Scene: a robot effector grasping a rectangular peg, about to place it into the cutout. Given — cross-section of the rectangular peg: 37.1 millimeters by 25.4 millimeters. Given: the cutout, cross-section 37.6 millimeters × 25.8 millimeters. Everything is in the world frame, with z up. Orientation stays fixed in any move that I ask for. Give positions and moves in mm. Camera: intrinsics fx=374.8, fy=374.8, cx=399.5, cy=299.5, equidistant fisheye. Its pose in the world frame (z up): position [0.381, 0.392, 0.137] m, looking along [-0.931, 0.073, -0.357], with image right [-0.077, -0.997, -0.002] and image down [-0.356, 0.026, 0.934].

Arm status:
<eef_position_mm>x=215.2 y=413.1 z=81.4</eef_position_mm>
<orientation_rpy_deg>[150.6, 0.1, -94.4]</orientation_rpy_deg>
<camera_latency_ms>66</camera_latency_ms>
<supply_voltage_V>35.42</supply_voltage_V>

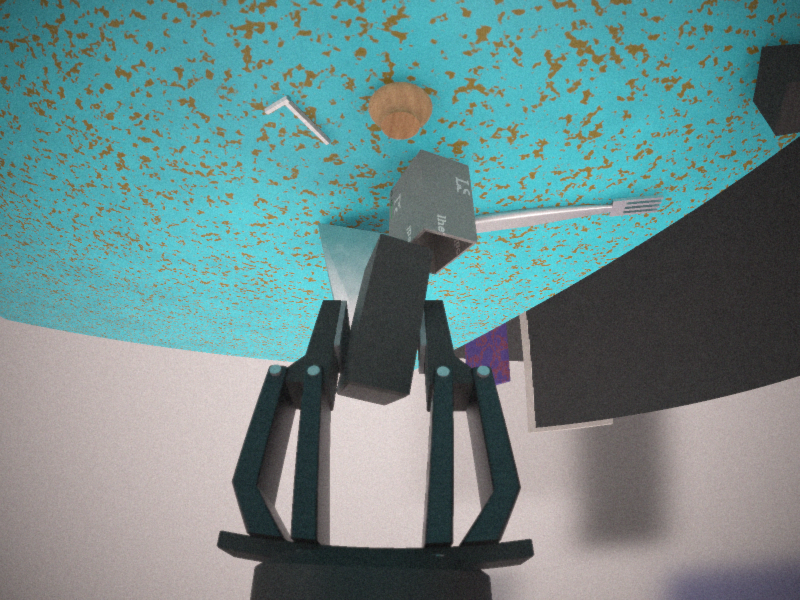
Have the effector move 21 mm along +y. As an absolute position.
x=215.2 y=434.1 z=81.4

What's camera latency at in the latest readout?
66 ms
